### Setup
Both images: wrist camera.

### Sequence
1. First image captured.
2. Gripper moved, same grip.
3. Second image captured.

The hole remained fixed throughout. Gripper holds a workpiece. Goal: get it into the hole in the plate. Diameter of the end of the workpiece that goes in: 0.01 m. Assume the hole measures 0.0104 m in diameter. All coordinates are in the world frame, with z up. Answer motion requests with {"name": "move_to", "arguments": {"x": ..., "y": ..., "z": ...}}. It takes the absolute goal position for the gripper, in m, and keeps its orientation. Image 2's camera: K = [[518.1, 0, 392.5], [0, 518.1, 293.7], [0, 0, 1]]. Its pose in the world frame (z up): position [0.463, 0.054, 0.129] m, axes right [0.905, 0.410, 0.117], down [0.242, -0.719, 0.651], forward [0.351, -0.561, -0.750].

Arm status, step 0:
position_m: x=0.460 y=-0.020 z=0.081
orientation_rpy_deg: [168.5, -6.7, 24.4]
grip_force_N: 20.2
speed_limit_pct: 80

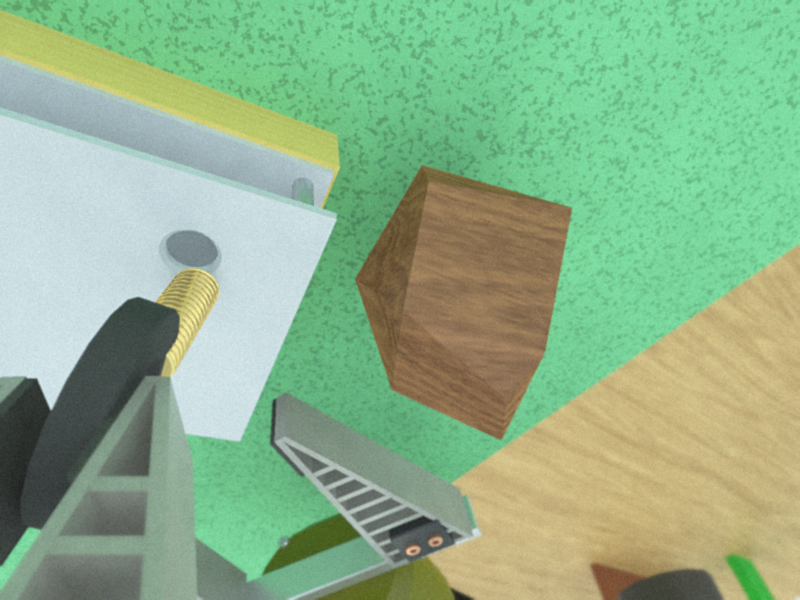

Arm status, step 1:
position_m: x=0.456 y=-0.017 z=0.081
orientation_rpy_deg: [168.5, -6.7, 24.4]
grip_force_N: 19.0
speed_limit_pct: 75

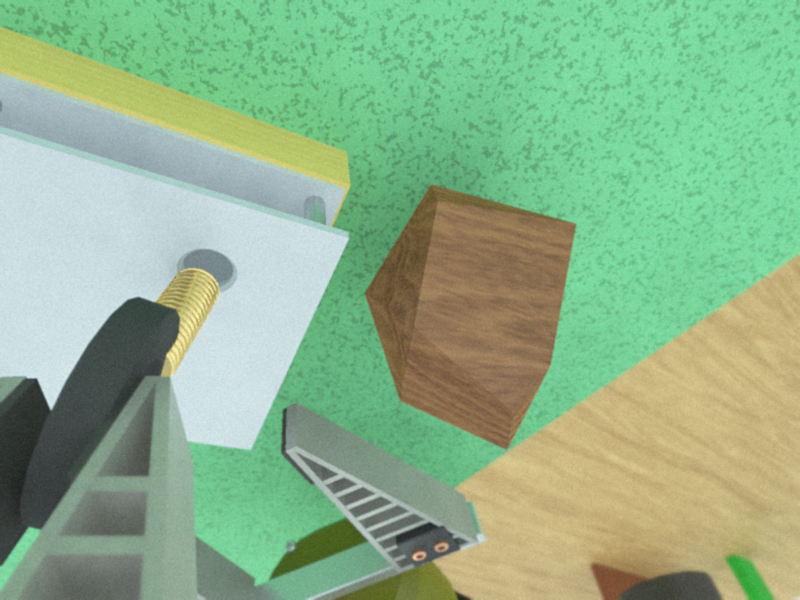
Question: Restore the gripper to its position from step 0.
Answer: {"name": "move_to", "arguments": {"x": 0.460, "y": -0.020, "z": 0.081}}
